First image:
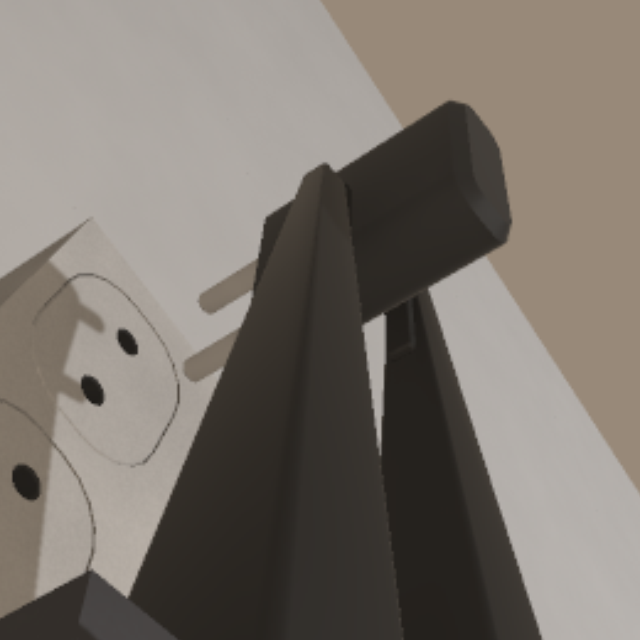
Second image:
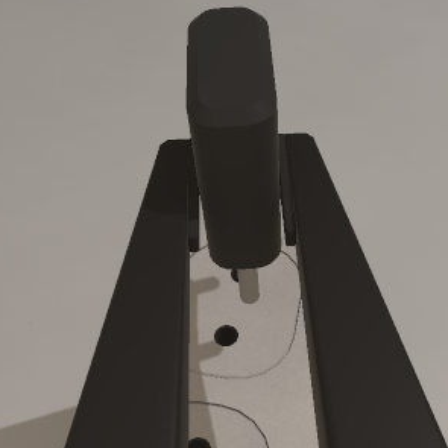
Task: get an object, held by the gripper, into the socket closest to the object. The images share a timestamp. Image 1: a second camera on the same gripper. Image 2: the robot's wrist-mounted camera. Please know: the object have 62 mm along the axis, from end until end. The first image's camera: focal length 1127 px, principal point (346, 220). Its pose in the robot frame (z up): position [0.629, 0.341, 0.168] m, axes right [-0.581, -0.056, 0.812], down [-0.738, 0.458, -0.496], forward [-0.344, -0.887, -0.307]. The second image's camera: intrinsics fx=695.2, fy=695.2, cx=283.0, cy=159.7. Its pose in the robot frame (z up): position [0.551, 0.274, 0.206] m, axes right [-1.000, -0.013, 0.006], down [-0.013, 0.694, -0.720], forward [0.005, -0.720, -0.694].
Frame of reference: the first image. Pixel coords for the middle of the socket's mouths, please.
(110, 365)
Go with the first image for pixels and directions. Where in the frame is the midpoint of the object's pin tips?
(197, 337)
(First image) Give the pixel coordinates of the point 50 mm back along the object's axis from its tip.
(425, 199)
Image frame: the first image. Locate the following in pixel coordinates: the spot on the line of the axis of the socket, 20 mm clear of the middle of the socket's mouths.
(194, 313)
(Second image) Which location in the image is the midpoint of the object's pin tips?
(247, 262)
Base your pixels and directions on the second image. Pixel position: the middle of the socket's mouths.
(234, 303)
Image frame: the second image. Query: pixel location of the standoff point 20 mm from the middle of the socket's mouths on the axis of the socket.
(230, 254)
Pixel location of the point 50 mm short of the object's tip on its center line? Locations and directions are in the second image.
(233, 105)
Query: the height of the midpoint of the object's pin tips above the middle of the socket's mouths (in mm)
17.5 mm
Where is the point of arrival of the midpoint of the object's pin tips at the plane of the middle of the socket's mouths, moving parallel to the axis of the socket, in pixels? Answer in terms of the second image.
(249, 305)
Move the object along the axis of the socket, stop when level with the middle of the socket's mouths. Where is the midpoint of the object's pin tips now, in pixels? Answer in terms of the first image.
(124, 381)
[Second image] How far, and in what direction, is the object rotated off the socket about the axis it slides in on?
14 degrees counterclockwise
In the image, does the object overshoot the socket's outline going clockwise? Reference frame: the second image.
No.
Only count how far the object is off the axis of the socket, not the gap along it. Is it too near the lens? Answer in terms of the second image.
Yes
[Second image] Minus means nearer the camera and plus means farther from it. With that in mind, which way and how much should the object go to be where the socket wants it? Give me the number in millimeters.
+0.8 mm
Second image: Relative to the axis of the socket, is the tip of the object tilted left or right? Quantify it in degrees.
Right, 1°
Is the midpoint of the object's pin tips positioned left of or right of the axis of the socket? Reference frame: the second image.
Right
